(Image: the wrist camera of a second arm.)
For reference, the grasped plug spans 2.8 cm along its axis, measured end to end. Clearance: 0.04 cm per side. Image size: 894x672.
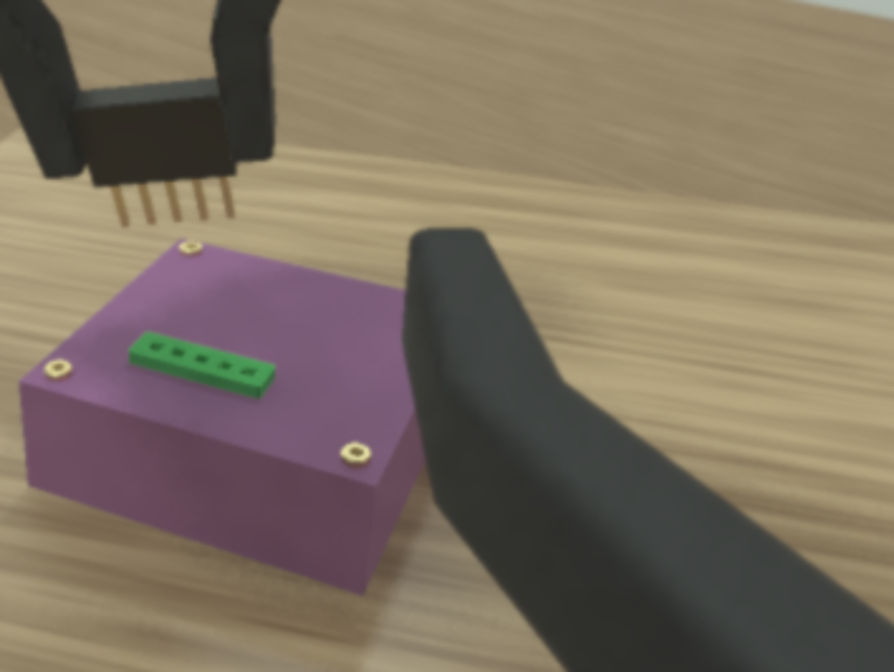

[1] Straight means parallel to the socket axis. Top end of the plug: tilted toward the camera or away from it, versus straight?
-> Toward
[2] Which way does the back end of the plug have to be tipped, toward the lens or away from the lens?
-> Away from the lens
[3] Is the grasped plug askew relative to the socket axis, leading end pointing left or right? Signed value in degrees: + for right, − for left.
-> 11
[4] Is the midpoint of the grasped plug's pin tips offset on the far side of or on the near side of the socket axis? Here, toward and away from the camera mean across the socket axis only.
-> Far side
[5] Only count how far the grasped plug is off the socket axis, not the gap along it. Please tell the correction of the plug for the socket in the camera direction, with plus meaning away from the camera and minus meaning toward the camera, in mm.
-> -6.0 mm
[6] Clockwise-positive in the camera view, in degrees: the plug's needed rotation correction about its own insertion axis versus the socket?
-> 20°
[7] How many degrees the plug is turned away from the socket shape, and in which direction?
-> 20° counterclockwise
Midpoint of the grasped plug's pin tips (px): (178, 220)
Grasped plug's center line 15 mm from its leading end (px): (162, 155)
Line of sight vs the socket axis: 57°
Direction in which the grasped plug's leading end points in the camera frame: [0.13, 0.73, 0.67]
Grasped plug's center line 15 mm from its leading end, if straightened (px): (178, 146)
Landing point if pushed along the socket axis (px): (178, 342)
